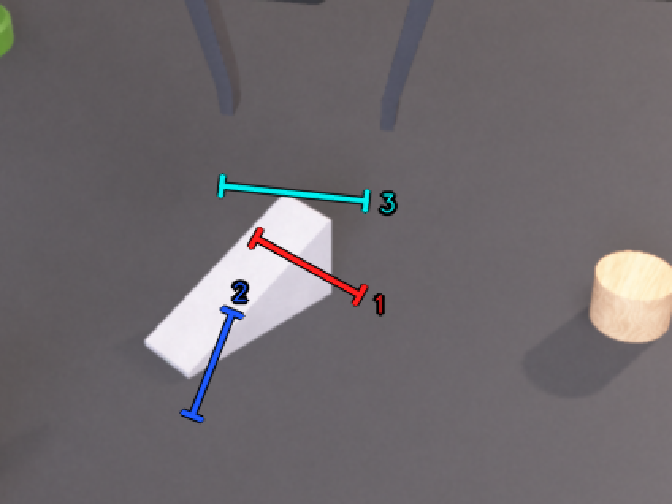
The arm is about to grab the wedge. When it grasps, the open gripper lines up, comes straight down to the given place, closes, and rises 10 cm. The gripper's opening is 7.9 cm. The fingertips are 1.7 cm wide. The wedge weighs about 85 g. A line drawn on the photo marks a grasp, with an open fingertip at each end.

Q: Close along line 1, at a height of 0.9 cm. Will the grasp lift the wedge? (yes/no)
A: yes
